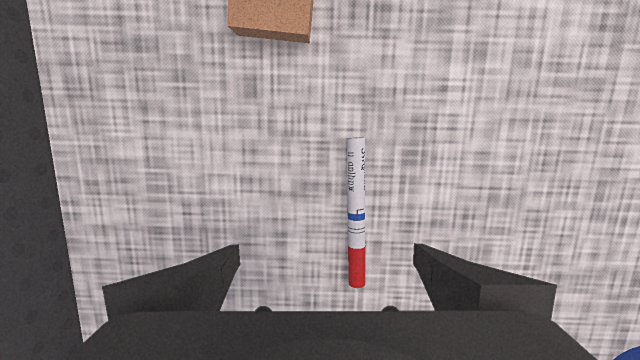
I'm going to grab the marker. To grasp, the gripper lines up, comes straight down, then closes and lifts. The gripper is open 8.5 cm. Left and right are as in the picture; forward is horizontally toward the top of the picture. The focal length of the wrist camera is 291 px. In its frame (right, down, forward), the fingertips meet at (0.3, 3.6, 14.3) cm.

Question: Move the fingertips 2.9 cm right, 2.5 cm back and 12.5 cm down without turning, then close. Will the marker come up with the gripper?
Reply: Yes

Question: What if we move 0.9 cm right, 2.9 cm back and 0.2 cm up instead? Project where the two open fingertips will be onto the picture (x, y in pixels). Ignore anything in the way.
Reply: (259, 308) and (428, 308)

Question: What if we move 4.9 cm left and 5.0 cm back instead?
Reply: (153, 341) and (313, 341)

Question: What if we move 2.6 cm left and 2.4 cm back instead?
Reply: (191, 296) and (358, 296)

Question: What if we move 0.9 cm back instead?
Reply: (240, 271) and (412, 270)
